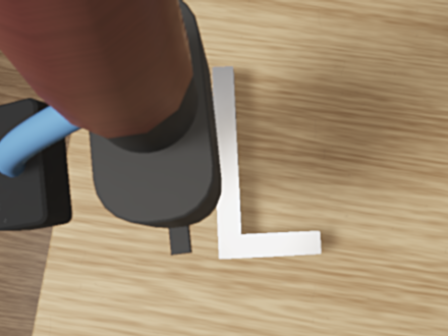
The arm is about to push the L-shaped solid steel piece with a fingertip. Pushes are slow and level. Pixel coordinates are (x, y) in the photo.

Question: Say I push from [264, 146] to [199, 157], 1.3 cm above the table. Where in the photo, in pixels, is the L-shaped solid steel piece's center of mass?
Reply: [242, 185]

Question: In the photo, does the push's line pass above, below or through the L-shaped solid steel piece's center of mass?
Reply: Above it

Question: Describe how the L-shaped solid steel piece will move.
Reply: It slides, and turns counterclockwise by about 25° (seen from above).
